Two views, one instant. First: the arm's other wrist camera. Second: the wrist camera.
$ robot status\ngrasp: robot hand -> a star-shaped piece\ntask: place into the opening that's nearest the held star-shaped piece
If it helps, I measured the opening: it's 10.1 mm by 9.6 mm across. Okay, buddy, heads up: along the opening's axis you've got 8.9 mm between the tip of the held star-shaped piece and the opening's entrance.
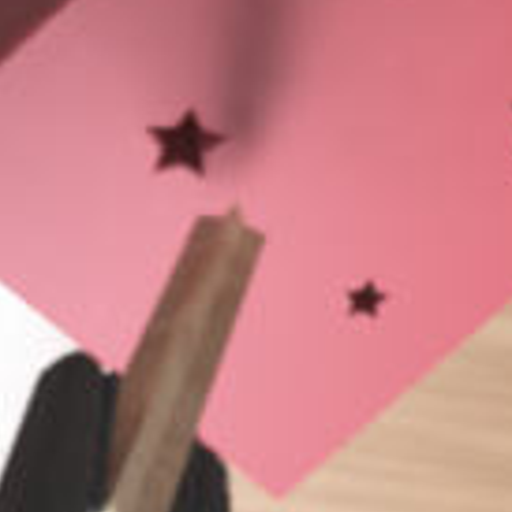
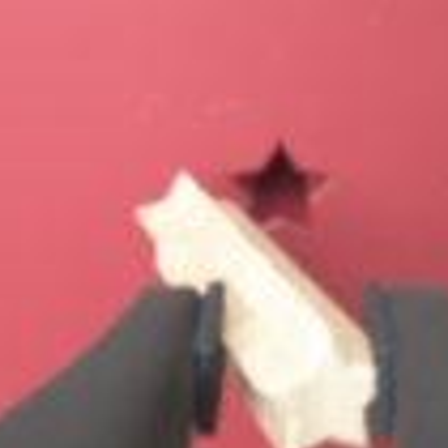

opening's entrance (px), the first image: (185, 144)
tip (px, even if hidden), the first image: (231, 232)
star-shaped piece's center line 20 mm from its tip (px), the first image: (188, 337)
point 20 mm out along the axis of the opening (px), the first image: (191, 243)
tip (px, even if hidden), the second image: (184, 220)
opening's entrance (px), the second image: (280, 193)
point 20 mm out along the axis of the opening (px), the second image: (278, 284)
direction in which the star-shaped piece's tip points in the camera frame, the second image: [-0.26, -0.29, 0.92]
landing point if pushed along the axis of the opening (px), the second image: (190, 184)
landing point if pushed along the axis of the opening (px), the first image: (226, 189)
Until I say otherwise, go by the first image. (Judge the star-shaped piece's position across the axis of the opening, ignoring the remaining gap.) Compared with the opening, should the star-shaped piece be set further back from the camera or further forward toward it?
Further forward
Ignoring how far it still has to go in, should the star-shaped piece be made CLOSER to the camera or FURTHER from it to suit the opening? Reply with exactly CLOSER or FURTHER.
CLOSER
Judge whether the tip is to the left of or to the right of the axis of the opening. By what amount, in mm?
4.9 mm right
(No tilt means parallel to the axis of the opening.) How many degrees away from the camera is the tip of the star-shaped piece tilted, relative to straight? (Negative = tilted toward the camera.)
5.6°
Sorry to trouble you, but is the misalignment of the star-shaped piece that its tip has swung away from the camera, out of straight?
Yes
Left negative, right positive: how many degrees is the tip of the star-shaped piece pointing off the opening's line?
17.6°
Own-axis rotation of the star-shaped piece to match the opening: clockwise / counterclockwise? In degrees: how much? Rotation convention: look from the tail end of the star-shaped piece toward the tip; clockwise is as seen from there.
0.0°
